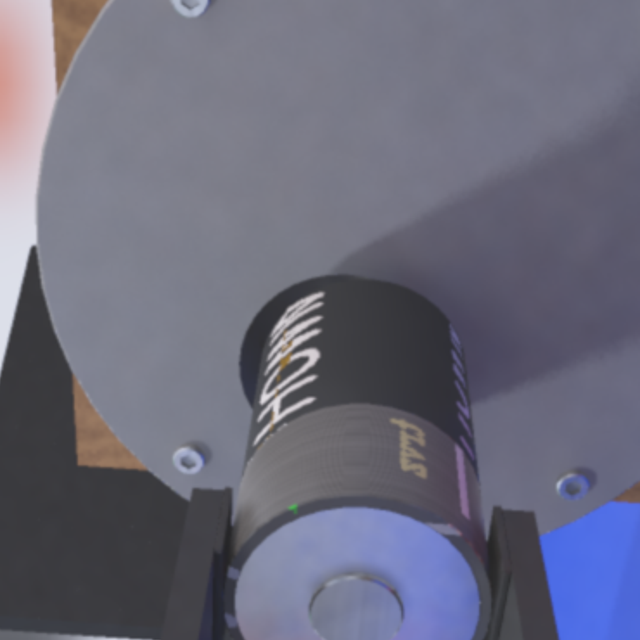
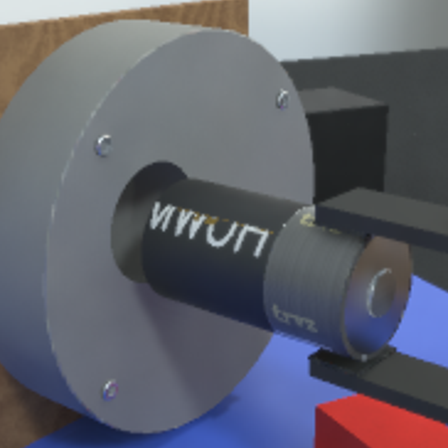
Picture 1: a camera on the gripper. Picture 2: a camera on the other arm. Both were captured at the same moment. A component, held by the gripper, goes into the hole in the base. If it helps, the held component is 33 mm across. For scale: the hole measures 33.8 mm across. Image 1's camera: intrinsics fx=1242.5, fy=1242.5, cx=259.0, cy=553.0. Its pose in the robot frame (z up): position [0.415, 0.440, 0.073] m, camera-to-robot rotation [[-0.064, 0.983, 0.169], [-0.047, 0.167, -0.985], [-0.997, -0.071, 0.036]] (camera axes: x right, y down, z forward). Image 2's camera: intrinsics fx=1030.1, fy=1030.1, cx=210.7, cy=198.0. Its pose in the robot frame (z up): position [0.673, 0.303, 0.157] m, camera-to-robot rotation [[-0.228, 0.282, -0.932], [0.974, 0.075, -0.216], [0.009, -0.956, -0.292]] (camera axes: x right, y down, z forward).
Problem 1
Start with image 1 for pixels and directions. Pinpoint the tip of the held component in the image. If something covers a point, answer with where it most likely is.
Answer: (362, 374)

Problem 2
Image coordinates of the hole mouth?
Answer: (339, 369)

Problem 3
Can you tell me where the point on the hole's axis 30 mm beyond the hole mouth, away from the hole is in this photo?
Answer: (335, 463)

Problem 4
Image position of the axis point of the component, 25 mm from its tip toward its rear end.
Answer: (360, 454)

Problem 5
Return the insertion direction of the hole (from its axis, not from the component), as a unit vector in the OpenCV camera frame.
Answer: [0.07, -0.58, 0.81]

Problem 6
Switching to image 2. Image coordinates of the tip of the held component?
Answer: (182, 238)

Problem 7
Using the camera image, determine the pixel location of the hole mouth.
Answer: (154, 222)

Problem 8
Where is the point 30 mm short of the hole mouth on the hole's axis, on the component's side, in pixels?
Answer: (242, 247)

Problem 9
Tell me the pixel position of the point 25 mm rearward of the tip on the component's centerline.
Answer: (256, 258)

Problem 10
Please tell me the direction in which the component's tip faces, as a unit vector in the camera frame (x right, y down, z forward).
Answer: [-0.77, -0.18, 0.61]

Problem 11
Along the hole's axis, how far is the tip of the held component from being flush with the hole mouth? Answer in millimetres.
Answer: 7 mm

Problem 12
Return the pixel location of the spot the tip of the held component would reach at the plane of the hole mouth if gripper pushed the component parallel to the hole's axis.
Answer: (162, 232)

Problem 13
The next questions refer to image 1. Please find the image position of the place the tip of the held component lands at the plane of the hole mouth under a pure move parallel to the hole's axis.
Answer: (362, 353)

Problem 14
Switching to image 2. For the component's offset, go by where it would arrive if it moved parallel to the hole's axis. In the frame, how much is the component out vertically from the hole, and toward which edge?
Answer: 2 mm, toward the bottom edge

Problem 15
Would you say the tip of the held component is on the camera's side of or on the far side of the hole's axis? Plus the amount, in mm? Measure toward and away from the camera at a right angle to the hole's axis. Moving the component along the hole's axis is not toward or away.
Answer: 4 mm to the far side

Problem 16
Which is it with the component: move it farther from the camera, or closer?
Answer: Move it closer to the camera, 4 mm.

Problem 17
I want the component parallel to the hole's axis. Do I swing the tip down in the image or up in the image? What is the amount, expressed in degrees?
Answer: 0°
